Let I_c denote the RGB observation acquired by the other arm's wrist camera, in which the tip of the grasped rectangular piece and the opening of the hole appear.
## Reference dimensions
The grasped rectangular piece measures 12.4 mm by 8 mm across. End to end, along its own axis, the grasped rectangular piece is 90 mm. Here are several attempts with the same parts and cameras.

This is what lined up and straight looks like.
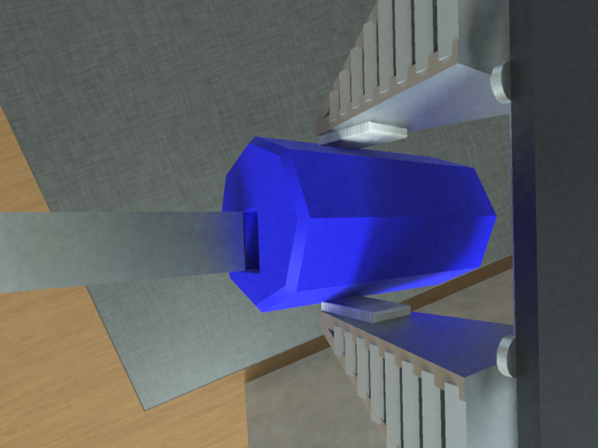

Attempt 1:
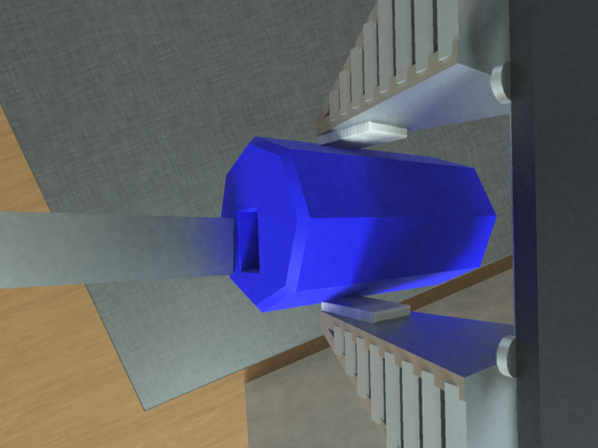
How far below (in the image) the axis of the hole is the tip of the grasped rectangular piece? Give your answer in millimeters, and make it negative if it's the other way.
0.9
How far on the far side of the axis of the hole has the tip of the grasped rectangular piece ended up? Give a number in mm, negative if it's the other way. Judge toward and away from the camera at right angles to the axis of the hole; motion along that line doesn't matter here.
4.4
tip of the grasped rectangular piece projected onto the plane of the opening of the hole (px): (239, 245)
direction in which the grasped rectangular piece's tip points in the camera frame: [0.82, 0.02, 0.58]

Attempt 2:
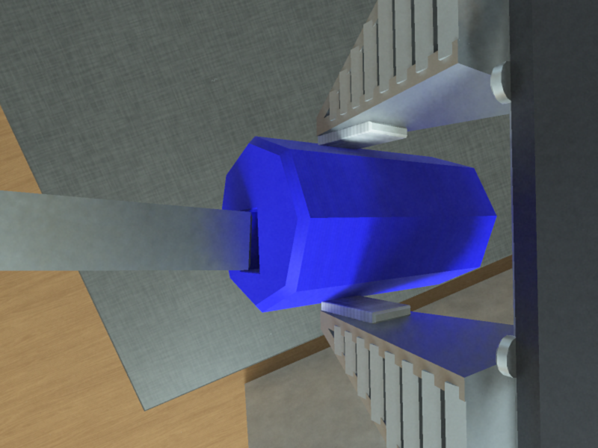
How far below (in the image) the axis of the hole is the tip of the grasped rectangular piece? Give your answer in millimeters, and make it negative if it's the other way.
0.0
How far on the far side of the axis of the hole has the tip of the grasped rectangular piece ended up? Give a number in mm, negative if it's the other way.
0.5
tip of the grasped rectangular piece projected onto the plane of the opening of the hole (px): (247, 240)
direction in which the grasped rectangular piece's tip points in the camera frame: [0.83, 0.06, 0.56]
